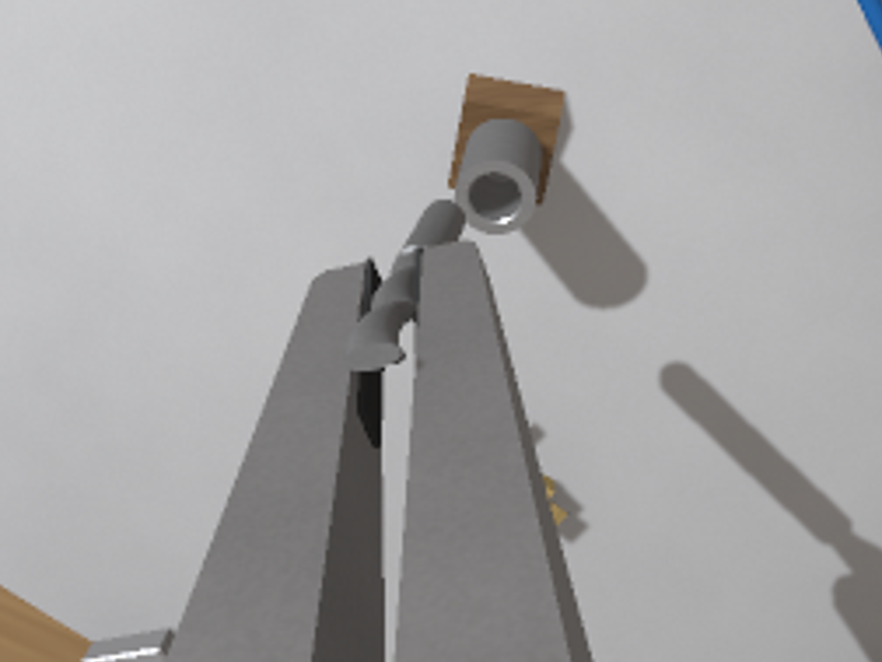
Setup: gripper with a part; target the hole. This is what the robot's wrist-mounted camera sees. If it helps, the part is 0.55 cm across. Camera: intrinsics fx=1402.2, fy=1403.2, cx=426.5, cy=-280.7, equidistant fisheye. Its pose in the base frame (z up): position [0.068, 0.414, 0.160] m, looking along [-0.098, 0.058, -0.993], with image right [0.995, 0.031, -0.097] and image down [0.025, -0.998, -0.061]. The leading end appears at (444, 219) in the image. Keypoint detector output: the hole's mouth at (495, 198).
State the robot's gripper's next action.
Swing the part's back end 3° to the right and 12° further from the camera, pivoting on its leading end. Move the part 6 mm to the right and 3 mm further from the camera. Then slide it straight in.
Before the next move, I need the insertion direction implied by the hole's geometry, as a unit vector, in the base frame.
[0.02, 0.14, -0.99]
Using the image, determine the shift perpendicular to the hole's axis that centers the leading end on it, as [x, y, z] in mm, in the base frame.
[5.4, -4.0, -0.5]
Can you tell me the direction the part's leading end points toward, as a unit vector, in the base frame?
[0.03, -0.07, -1.00]
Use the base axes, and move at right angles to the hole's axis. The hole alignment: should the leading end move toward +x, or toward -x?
+x
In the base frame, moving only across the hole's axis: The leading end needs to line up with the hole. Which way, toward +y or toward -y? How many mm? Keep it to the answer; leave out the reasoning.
-y, 4 mm
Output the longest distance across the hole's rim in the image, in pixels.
52 px
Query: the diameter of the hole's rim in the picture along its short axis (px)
46 px
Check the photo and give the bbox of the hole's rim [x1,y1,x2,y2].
[469, 174, 521, 221]
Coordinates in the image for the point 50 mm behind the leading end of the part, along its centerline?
(384, 333)
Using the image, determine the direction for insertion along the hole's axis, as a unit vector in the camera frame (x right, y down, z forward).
[0.12, -0.08, 0.99]
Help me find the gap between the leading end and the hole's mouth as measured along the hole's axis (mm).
17 mm
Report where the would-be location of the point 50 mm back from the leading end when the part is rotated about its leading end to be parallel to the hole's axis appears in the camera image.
(387, 429)
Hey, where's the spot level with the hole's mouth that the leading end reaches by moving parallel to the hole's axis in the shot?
(457, 170)
